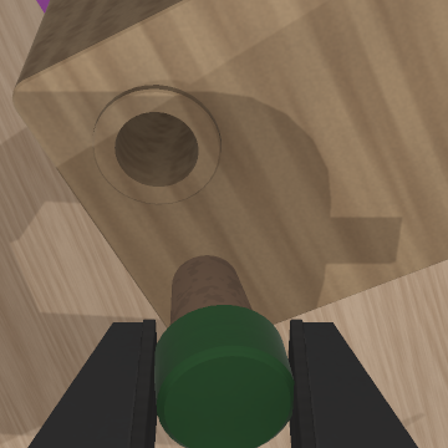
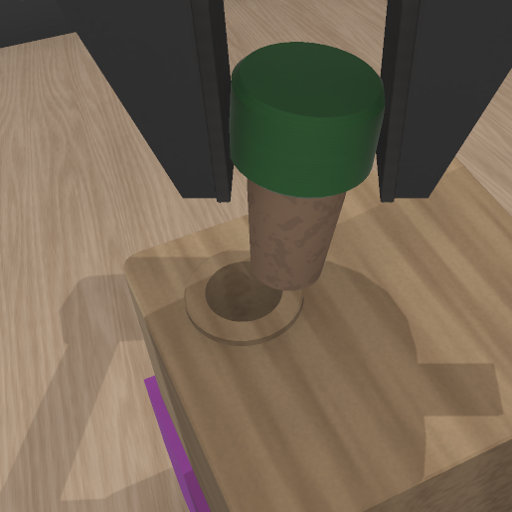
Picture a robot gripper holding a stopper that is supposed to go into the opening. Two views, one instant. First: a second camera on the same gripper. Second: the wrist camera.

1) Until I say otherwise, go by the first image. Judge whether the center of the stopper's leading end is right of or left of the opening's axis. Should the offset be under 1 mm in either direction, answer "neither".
right

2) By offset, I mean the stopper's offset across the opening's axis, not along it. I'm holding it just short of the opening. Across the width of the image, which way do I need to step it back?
To the left.

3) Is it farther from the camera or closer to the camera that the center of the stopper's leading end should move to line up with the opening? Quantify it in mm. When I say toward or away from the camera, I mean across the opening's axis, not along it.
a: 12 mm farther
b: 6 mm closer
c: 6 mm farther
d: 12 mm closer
d

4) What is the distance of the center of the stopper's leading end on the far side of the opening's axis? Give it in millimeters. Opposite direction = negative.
+12

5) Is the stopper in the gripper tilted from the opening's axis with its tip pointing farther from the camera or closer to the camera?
farther

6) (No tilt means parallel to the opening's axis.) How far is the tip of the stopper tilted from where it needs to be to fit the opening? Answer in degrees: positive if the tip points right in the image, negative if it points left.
-6°

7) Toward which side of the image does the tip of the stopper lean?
Left
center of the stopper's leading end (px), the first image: [205, 284]
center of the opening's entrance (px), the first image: [156, 150]
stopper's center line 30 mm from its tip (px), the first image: [225, 395]
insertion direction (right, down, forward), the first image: [0.00, -0.64, 0.77]
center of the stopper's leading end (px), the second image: [286, 265]
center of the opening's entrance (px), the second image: [243, 290]
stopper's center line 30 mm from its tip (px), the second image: [308, 96]
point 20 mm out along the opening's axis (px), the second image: [236, 217]
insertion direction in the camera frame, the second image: [0.00, 0.62, 0.79]
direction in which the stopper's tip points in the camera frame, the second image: [-0.11, 0.68, 0.73]
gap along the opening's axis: 22 mm
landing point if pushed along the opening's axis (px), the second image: [288, 346]
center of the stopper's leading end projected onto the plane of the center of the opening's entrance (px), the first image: [207, 212]

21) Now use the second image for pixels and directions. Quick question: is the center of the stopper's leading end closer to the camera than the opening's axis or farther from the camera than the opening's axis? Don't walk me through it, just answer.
closer

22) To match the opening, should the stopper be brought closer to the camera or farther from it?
Farther
